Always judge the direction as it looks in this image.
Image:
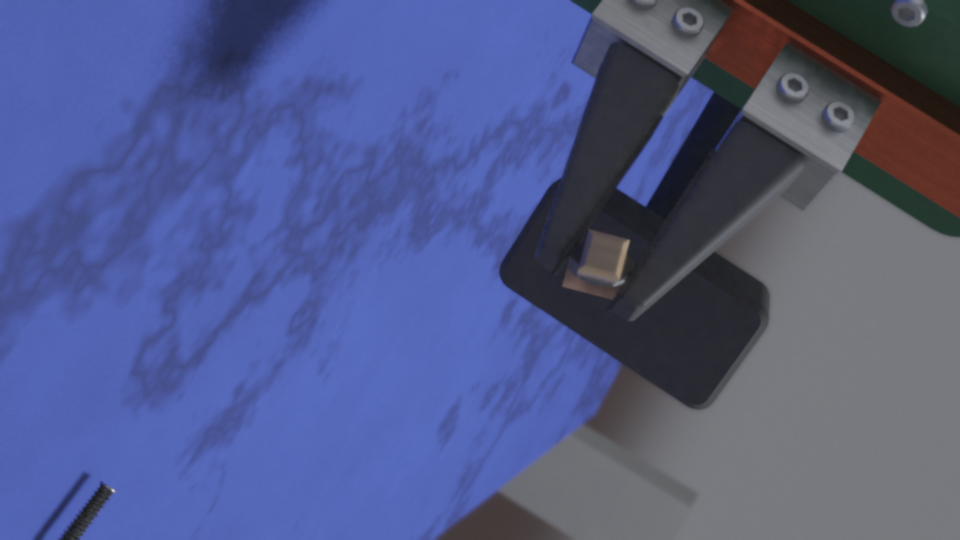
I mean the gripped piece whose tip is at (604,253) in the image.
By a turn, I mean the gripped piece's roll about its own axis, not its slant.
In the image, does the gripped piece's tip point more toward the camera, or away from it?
Toward
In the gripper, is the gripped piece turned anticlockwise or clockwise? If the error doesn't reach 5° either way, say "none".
Anticlockwise
